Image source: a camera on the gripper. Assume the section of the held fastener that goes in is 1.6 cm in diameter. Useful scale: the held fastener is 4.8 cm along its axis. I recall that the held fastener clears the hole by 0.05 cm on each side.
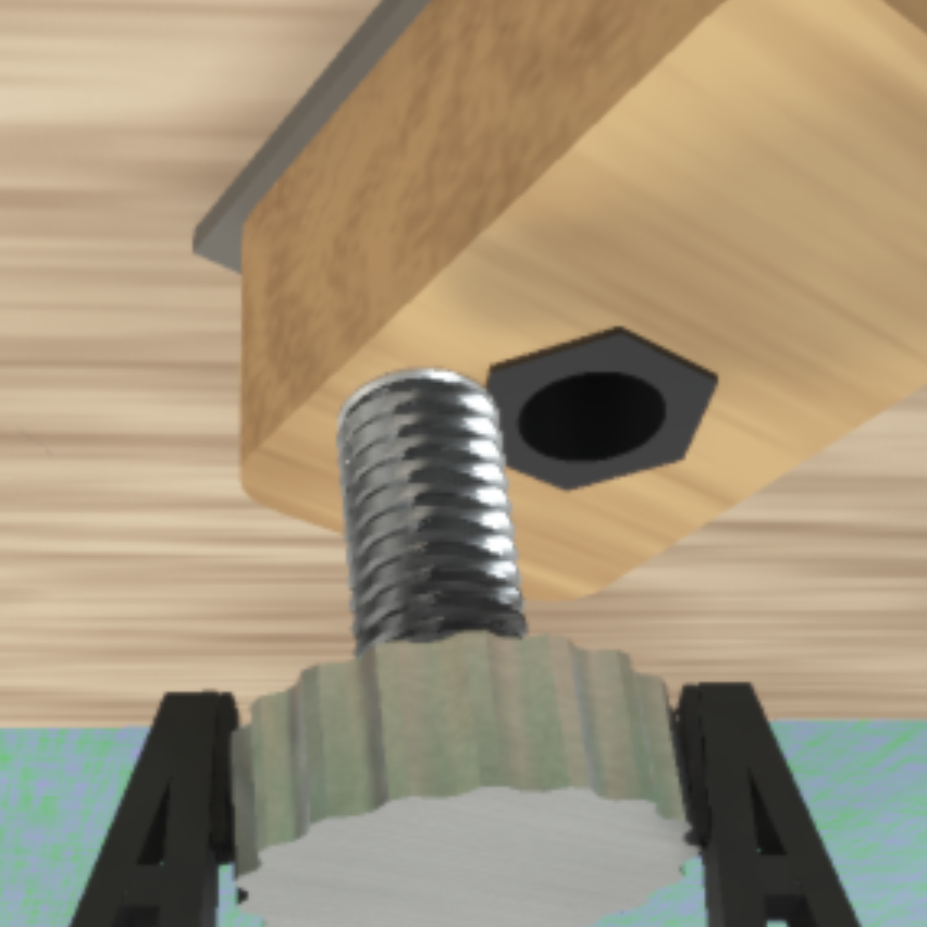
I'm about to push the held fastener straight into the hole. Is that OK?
Not yet. Swing the held fastener's back end 3° left, pivoting on its tip. Move the held fastener 18.2 mm right and 23.1 mm to the far side. Then slide it straight in.
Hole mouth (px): [591, 418]
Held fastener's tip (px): [416, 415]
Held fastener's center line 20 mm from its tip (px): [436, 593]
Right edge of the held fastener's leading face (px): [490, 405]
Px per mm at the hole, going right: 8.9
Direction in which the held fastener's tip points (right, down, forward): [-0.10, -0.89, 0.44]
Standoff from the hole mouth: 14.6 mm
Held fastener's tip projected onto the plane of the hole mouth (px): [410, 296]
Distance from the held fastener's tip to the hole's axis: 29.4 mm
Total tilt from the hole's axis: 3°
